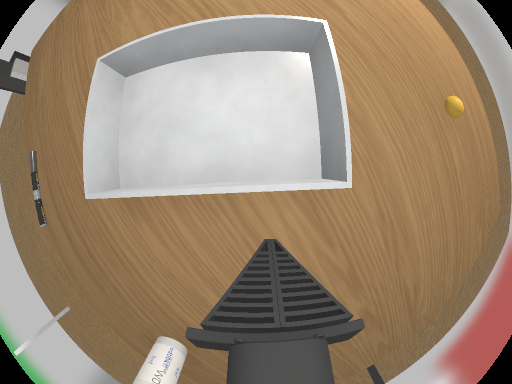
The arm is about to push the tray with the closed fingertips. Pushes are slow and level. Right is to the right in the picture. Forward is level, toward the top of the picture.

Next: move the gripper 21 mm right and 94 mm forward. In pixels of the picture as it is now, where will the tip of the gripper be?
(299, 114)

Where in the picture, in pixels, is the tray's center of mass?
(200, 107)

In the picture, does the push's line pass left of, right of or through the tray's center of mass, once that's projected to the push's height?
Right of it

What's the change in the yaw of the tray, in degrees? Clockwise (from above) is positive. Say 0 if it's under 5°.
-22
